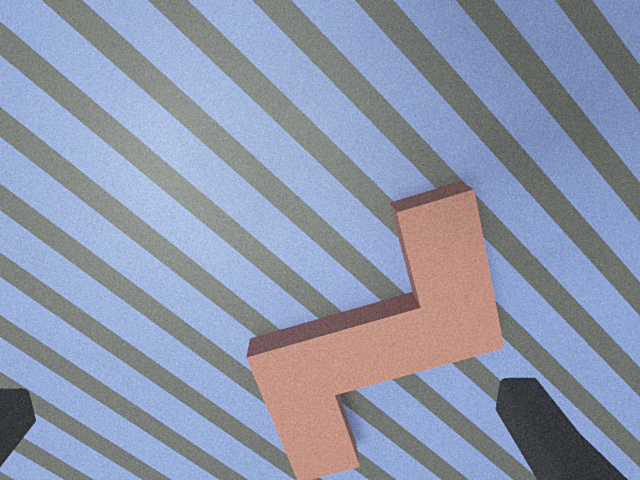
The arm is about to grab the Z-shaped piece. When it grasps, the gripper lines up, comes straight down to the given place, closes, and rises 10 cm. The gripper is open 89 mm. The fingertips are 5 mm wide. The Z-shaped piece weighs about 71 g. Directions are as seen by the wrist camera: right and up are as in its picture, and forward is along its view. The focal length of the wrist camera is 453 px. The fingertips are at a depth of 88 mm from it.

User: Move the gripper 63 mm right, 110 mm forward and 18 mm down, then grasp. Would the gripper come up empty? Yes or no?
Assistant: Yes

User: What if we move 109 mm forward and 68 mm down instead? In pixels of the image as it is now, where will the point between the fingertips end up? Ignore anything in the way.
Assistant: [297, 467]

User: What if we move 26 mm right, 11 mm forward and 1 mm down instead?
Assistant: [393, 385]

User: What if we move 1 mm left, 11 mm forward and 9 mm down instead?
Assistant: [271, 424]

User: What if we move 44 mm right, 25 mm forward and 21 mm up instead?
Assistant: [457, 281]

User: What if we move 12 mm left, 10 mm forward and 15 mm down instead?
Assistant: [219, 450]

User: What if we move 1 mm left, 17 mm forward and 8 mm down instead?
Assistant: [272, 406]
